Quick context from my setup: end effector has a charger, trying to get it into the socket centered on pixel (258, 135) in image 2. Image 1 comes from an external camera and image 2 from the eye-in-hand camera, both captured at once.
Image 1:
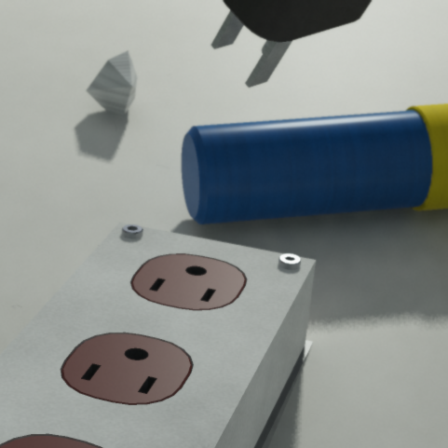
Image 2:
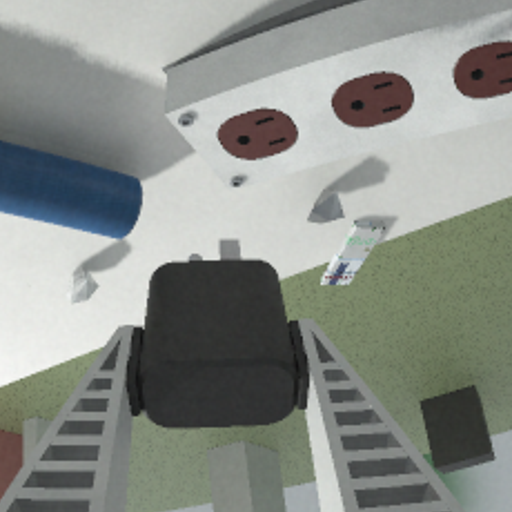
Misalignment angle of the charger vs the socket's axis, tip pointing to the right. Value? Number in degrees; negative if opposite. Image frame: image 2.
-2
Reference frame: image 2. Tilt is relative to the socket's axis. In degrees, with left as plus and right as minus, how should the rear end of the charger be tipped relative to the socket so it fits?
+2°
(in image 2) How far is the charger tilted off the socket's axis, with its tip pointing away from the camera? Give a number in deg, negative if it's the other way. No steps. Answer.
29
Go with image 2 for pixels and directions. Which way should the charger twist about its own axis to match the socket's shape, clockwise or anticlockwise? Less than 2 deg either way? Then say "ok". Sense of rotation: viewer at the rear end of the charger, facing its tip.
anticlockwise
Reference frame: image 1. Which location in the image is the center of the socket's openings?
[189, 280]
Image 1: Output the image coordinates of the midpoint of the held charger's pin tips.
[252, 60]
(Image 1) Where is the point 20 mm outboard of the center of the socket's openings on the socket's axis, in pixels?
[194, 205]
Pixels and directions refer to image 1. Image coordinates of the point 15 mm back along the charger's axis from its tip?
[281, 11]
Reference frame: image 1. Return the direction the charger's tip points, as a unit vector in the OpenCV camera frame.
[-0.35, 0.60, 0.72]
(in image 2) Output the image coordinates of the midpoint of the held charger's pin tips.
[213, 258]
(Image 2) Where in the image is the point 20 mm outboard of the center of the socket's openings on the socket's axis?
[261, 177]
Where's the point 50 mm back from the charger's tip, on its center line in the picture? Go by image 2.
[217, 361]
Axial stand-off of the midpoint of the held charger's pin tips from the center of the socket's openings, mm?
52 mm
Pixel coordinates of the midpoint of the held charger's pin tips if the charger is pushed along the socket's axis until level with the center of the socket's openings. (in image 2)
[211, 136]
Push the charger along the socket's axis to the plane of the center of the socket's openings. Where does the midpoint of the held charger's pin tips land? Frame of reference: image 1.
[234, 260]
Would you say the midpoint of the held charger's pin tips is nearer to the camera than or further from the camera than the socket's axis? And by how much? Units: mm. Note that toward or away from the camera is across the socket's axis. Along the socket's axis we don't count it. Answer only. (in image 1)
further, 13 mm
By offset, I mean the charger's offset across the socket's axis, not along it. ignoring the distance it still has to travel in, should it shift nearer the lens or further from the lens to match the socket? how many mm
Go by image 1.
nearer the lens, 13 mm
